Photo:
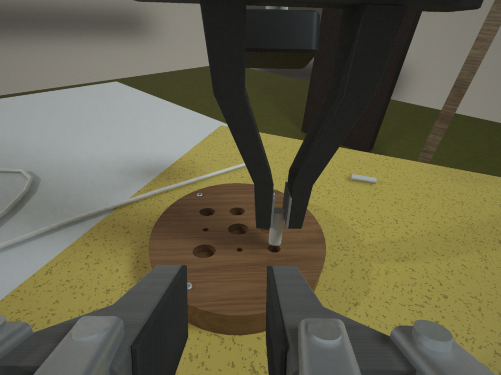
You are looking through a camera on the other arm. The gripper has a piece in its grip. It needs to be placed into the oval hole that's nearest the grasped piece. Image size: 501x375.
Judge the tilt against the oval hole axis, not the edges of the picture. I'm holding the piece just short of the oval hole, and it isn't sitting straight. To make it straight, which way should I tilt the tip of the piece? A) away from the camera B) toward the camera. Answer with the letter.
A
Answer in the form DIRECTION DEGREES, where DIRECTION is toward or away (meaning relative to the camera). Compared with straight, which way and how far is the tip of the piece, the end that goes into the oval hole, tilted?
toward 3
